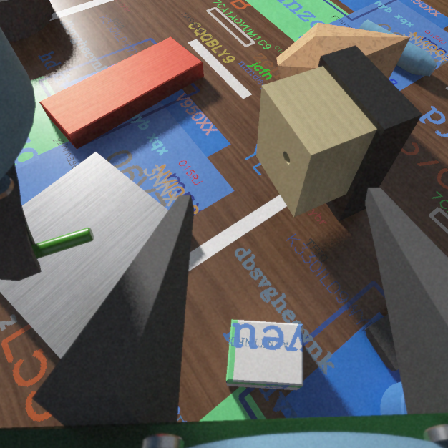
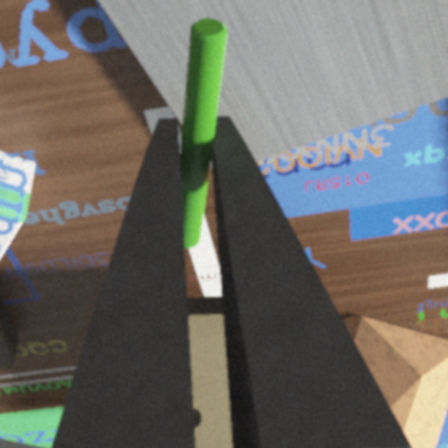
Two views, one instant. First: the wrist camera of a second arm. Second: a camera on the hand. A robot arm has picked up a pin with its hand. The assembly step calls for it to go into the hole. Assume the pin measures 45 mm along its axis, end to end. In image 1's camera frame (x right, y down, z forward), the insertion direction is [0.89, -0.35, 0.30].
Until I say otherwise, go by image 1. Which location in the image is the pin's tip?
(91, 233)

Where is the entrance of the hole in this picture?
(286, 157)

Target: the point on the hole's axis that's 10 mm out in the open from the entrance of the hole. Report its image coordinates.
(263, 166)

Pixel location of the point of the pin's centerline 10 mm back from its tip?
(59, 244)

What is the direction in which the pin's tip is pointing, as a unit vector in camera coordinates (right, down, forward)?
[0.92, -0.29, 0.26]

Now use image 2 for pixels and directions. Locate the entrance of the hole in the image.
(191, 417)

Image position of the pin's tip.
(186, 238)

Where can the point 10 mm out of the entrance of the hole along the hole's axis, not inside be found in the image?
(190, 400)

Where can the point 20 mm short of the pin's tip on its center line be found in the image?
(195, 158)

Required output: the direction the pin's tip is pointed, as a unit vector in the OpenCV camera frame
[-0.04, 0.76, 0.65]

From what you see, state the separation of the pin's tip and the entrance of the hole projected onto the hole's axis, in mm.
73.4

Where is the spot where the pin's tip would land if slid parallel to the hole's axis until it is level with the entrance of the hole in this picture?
(191, 418)

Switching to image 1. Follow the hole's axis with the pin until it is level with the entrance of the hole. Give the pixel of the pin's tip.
(286, 157)

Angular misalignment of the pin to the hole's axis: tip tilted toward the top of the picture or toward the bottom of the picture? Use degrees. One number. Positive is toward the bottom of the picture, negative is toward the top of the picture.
3.9
